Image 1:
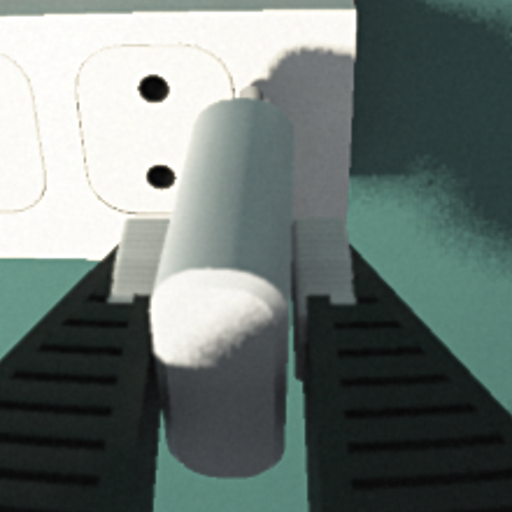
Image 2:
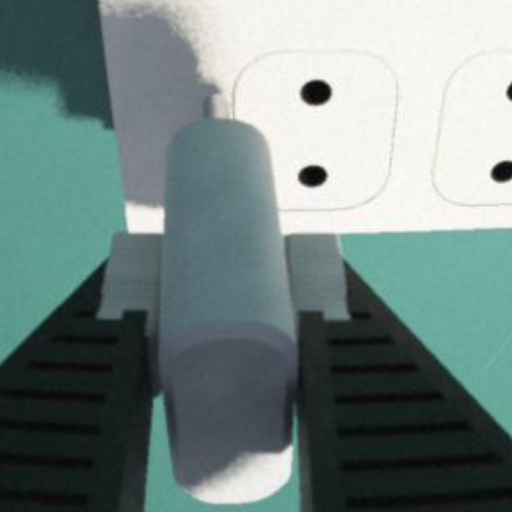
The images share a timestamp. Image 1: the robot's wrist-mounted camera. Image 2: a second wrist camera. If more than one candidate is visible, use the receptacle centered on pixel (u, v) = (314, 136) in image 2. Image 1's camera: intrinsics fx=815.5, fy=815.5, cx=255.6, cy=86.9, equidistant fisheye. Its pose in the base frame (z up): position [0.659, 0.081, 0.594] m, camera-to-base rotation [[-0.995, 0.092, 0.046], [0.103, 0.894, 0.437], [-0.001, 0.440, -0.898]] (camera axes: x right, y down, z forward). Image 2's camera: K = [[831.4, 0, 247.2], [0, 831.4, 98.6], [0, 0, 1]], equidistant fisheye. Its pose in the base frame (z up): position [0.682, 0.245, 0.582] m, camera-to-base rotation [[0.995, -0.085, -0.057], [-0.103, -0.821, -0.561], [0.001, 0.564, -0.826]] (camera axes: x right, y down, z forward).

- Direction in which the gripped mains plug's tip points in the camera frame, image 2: [-0.06, -0.54, 0.84]
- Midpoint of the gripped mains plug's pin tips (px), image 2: (217, 147)
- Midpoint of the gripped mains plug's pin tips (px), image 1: (251, 140)
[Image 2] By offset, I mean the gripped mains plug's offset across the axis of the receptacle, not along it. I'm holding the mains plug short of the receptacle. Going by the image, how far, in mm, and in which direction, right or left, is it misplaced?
17.7 mm, left
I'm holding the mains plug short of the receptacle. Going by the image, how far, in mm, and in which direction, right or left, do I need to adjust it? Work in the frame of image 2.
17.7 mm, right
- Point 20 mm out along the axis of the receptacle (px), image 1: (144, 193)
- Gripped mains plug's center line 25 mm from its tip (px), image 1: (241, 223)
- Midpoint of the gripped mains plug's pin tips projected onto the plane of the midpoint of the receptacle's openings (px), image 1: (251, 133)
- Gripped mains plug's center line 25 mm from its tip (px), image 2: (221, 241)
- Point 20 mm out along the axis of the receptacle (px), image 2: (322, 209)
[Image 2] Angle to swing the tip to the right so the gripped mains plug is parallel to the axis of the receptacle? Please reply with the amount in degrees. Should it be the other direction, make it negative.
3
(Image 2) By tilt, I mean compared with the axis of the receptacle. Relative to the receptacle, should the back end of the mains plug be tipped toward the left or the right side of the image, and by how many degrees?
Toward the left side, 3 degrees
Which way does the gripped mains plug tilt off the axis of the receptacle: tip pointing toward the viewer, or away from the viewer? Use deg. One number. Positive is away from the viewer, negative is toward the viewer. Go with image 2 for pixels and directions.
2
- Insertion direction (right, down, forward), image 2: [0.00, -0.56, 0.83]
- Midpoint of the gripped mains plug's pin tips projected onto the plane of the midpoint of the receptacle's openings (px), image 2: (217, 138)
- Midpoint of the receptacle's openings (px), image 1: (157, 134)
